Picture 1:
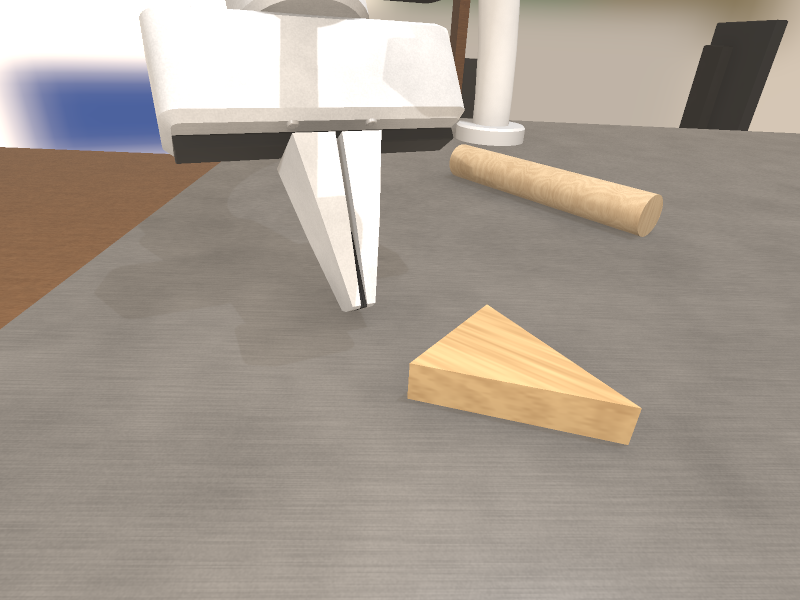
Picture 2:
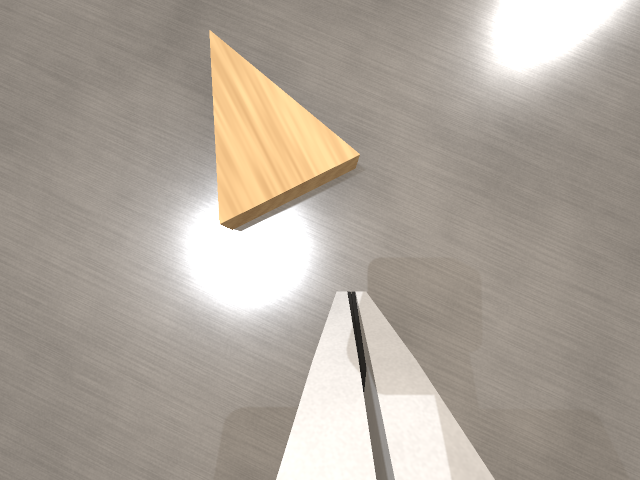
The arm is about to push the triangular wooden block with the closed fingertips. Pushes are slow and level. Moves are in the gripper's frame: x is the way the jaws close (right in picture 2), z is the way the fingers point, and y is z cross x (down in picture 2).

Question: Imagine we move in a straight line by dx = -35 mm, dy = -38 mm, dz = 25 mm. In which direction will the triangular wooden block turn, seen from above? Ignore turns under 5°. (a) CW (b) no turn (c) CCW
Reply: a

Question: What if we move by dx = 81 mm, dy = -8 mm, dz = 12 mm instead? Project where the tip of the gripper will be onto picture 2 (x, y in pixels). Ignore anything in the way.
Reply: (558, 272)

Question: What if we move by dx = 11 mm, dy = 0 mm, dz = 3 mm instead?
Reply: (380, 302)

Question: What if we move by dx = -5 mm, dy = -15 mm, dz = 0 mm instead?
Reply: (338, 272)
